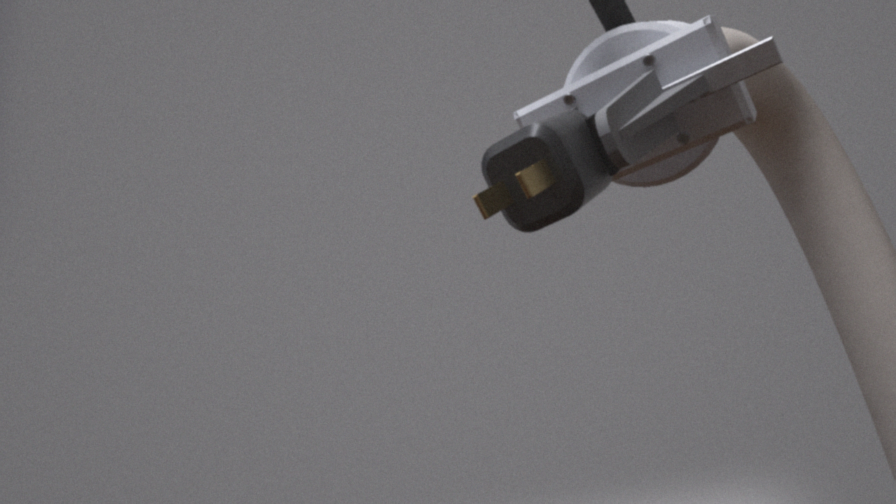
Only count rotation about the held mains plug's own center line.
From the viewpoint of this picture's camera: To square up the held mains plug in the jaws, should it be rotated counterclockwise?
No
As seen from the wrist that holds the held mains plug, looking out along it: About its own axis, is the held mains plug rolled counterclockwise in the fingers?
No
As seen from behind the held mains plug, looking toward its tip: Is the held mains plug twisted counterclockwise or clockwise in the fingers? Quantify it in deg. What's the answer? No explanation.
Clockwise, 3°
